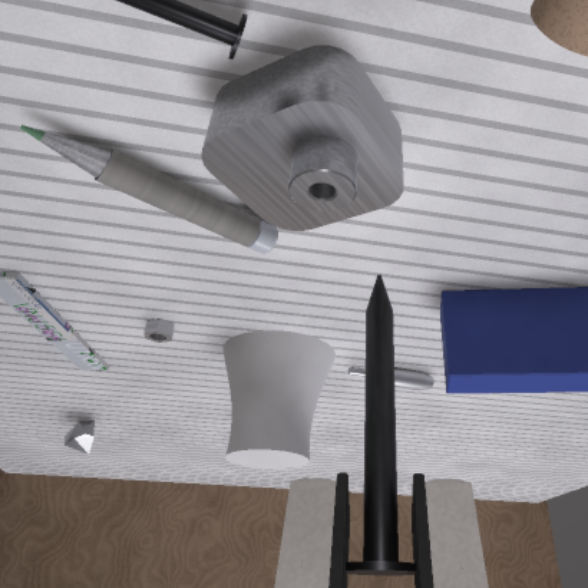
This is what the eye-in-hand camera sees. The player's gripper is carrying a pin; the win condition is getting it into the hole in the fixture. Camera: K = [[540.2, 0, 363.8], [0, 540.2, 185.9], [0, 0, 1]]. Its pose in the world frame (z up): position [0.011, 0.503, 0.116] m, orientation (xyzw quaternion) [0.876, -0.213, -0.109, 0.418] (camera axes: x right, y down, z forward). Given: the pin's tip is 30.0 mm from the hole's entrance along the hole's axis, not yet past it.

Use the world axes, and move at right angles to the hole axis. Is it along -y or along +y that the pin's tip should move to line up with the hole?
-y
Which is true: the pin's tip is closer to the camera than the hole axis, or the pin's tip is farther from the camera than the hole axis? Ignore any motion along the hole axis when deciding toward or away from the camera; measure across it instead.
Closer
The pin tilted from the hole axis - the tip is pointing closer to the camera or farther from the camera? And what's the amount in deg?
0.0 degrees
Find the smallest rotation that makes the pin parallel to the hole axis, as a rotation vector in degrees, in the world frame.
[0, 0, 0]
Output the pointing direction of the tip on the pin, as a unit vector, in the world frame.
[0.00, 0.00, -1.00]
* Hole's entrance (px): [322, 192]
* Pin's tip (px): [379, 275]
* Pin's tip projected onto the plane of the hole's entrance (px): [378, 161]
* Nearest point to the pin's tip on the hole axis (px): [314, 302]
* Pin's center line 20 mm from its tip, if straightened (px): [379, 376]
